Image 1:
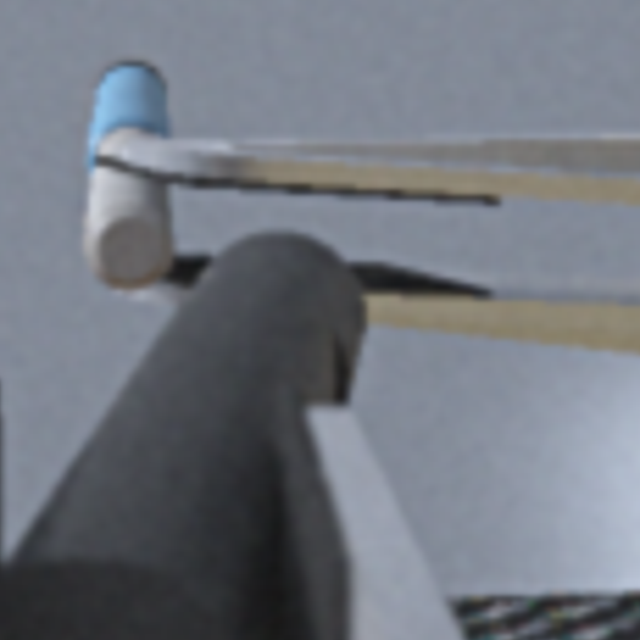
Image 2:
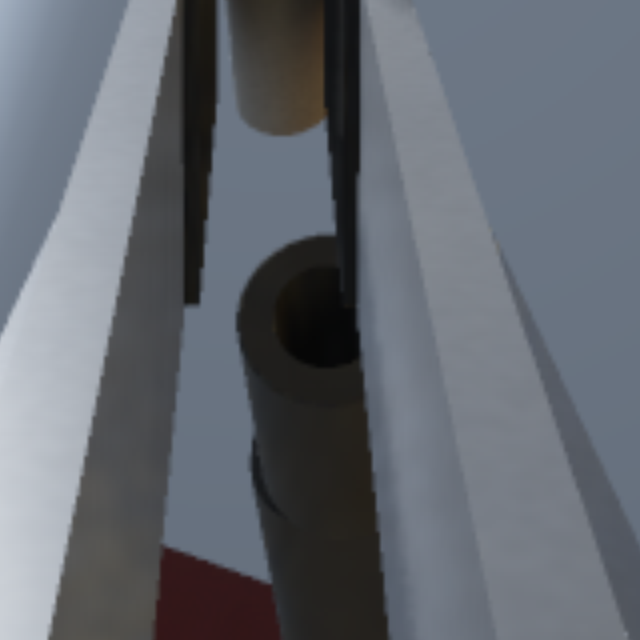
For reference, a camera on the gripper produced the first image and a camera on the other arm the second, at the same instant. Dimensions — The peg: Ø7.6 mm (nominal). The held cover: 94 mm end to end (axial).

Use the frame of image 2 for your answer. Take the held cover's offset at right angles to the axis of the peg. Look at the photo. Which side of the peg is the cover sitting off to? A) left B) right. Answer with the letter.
B
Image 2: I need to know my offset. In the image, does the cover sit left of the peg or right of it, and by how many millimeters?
Right of it, 2 mm
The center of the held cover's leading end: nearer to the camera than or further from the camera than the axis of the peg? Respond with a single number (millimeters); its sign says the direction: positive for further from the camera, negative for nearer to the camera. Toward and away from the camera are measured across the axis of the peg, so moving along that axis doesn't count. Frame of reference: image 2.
-12
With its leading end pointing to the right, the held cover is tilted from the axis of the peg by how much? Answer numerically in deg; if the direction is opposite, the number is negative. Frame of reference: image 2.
-1
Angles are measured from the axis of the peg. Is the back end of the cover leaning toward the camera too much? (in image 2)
No
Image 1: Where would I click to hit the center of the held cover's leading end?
x=280, y=315
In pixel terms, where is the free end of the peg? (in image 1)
x=129, y=248
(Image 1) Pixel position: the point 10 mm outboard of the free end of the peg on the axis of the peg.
x=128, y=269
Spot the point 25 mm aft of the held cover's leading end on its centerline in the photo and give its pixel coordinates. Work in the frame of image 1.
x=250, y=383
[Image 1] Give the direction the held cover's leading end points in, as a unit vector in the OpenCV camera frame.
[0.15, -0.12, 0.98]
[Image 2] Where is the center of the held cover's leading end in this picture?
x=327, y=315
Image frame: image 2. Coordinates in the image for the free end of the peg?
x=284, y=107
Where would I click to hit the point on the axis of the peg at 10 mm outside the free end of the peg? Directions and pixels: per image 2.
x=291, y=190
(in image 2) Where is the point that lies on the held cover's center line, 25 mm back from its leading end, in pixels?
x=341, y=457
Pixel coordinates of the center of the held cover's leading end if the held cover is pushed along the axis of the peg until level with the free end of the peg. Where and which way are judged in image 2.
x=322, y=237
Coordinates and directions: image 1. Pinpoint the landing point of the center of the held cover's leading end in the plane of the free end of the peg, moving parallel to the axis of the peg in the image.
x=273, y=294
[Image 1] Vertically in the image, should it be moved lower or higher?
Higher
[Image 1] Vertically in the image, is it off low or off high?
Low
